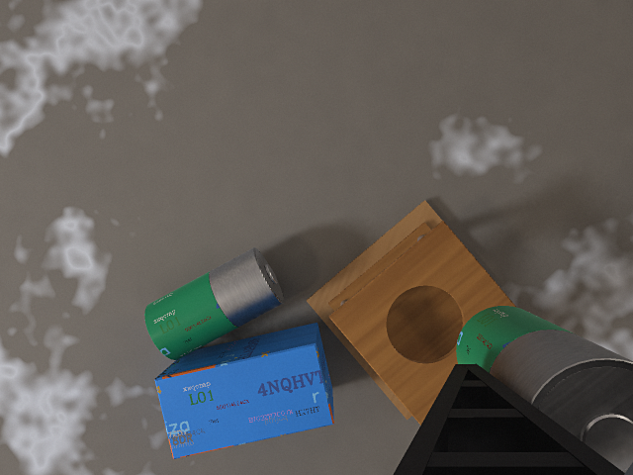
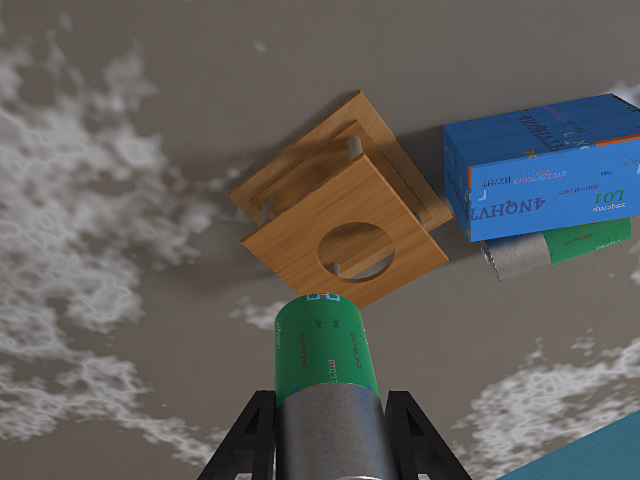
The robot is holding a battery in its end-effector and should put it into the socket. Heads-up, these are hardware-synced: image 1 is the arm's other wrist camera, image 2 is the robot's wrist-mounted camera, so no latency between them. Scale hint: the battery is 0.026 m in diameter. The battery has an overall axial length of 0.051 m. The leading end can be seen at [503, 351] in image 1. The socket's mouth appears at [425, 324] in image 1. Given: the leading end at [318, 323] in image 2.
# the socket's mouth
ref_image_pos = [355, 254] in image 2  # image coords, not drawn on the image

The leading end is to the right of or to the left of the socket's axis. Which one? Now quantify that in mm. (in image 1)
14 mm right

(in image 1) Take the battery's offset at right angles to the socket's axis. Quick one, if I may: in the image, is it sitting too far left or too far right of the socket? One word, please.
right

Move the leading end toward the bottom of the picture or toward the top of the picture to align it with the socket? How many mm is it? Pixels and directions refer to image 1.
0 mm

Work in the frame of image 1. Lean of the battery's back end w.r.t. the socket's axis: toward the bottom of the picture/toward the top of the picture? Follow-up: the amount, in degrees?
0°

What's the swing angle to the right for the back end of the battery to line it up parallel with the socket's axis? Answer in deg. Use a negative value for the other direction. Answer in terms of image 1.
5

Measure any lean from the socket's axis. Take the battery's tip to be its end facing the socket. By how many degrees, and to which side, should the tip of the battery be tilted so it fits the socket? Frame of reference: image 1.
5° to the left

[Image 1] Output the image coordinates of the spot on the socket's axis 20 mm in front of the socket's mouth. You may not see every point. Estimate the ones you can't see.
[440, 338]

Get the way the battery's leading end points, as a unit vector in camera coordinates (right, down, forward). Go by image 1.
[0.11, -0.01, 0.99]

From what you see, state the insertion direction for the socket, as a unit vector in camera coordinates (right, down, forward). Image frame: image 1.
[0.02, -0.01, 1.00]

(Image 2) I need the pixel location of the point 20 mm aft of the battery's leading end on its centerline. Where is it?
[325, 381]

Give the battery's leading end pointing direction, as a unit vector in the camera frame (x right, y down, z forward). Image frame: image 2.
[-0.09, -0.60, 0.80]

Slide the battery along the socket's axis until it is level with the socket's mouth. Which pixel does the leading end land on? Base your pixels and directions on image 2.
[318, 253]

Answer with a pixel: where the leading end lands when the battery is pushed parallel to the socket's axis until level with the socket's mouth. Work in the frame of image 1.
[463, 324]
